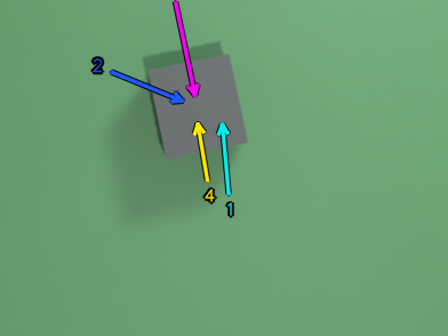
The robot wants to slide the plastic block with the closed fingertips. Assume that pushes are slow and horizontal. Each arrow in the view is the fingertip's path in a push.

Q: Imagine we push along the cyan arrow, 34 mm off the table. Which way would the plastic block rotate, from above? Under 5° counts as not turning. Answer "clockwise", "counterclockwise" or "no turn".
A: counterclockwise
